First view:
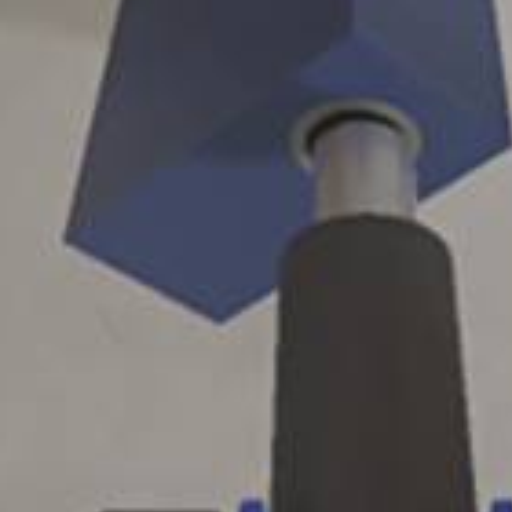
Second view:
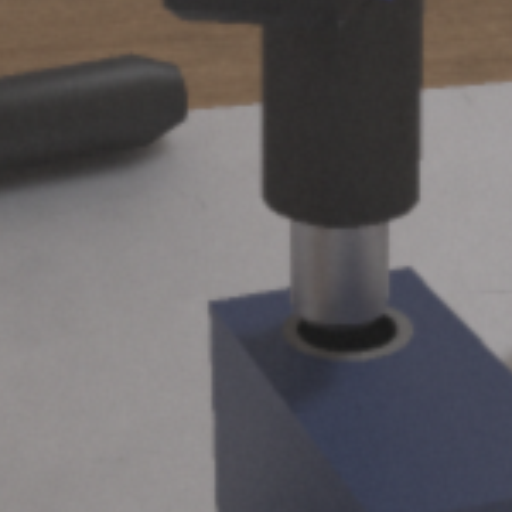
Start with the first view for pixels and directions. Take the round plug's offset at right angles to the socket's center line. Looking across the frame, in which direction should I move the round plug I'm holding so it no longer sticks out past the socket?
To the left.
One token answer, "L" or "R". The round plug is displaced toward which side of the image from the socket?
R
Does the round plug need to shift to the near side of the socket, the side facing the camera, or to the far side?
far
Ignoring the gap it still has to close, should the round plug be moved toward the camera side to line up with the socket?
No
